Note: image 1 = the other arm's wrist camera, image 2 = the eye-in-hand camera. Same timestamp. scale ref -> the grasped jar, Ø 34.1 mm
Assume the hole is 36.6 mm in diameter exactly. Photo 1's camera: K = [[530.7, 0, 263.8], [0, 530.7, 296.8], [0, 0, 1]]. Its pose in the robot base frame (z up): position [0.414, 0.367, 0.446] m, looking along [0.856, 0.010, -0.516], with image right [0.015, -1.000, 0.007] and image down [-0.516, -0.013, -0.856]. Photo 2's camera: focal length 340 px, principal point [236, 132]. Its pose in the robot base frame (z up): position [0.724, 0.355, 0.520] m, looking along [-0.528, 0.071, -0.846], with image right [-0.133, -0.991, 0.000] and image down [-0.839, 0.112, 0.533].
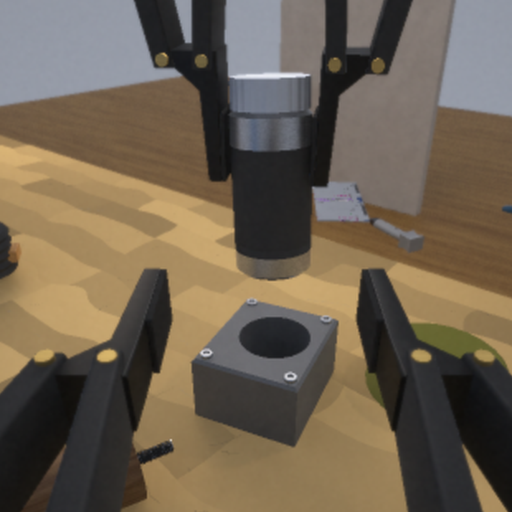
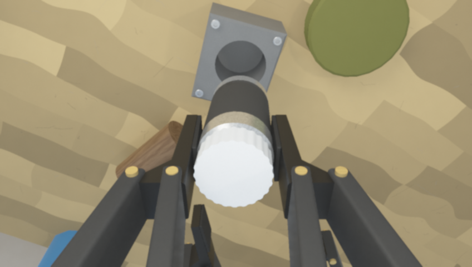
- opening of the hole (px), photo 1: [274, 336]
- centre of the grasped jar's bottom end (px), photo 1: [273, 267]
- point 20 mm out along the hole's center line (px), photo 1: [275, 303]
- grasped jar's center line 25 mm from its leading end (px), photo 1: [272, 214]
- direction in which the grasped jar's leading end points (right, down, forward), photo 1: [0.02, 0.90, 0.43]
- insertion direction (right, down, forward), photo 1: [-0.01, 0.86, 0.52]
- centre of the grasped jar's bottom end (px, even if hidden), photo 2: [240, 101]
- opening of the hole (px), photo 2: [240, 65]
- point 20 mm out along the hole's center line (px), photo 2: [240, 76]
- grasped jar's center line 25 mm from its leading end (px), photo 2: [238, 118]
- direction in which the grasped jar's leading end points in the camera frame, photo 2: [0.04, -0.46, 0.89]
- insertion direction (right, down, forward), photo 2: [0.00, -0.53, 0.85]
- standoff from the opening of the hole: 43.2 mm
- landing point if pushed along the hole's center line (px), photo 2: [239, 74]
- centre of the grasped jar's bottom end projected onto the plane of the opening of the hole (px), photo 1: [272, 343]

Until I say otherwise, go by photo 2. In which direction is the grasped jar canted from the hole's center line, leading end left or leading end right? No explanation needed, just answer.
right

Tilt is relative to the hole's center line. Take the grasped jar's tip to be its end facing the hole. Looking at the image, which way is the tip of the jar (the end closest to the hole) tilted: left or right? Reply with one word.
right

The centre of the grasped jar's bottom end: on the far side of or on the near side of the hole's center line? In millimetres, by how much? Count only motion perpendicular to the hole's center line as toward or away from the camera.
6.3 mm to the far side

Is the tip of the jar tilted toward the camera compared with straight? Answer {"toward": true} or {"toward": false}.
{"toward": false}

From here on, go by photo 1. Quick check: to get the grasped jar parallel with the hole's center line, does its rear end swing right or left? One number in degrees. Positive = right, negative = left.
+2

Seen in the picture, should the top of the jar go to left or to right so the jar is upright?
right

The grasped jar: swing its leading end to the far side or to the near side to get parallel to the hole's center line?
far side

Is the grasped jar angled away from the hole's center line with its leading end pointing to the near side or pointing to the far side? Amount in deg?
5 degrees to the near side
